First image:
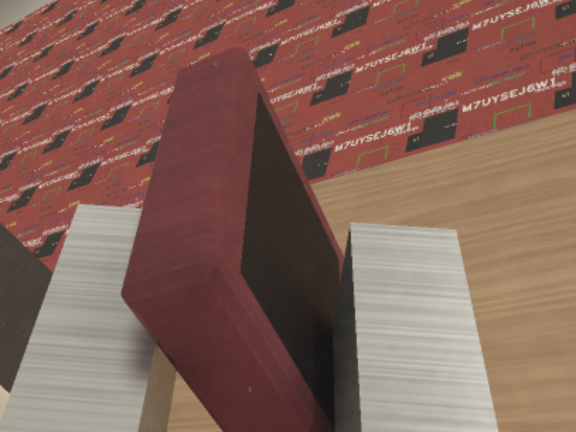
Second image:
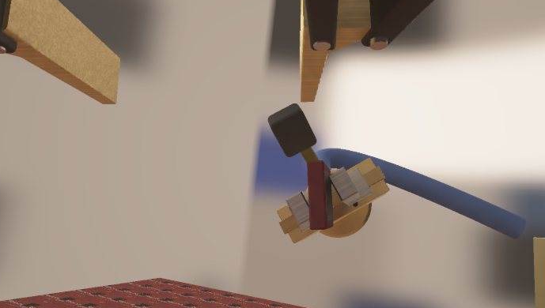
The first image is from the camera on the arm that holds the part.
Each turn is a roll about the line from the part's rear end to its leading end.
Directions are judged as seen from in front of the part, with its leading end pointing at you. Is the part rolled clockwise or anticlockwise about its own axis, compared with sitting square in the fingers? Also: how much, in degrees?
clockwise, 26°
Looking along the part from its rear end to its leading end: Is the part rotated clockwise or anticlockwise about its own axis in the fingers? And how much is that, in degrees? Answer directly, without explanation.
anticlockwise, 26°
